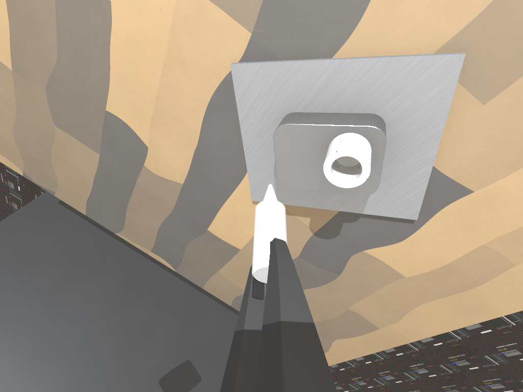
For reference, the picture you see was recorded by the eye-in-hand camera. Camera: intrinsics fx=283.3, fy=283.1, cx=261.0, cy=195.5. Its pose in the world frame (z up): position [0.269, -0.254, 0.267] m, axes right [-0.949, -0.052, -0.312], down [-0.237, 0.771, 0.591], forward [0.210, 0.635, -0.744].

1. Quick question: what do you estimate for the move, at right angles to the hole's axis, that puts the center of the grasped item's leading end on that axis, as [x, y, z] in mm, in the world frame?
[-44.0, -7.6, 0.0]
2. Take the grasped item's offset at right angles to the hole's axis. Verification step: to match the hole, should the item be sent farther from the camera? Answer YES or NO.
NO
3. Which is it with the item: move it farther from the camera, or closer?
Move it closer to the camera, 12.7 mm.
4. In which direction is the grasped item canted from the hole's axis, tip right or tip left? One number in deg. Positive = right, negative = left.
-18
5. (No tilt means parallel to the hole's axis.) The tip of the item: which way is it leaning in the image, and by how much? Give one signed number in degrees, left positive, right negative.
18°
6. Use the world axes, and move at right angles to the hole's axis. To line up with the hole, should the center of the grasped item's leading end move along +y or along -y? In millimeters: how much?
-y, 7.6 mm
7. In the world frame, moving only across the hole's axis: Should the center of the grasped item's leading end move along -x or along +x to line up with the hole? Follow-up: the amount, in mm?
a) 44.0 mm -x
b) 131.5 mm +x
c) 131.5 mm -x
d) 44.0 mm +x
a
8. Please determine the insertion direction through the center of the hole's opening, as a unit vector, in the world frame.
[0.00, 0.00, -1.00]
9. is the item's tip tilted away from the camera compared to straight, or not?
no
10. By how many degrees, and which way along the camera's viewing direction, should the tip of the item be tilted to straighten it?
4° away from the camera
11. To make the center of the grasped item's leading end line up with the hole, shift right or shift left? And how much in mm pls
Right, 42.8 mm
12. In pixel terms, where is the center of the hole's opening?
(346, 169)
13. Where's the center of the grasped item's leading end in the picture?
(270, 185)
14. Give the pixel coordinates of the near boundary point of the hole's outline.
(351, 157)
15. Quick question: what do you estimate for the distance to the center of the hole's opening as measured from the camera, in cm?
19.6 cm
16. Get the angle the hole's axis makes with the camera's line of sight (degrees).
32°
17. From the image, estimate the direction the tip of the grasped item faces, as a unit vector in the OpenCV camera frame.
[0.02, -0.71, 0.71]
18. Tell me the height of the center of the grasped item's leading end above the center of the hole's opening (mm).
25.7 mm
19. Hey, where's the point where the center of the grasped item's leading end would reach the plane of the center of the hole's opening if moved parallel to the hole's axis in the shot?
(280, 165)
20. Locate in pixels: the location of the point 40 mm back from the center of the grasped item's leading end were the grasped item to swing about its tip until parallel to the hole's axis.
(248, 227)
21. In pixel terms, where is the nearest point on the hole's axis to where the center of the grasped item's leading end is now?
(342, 192)
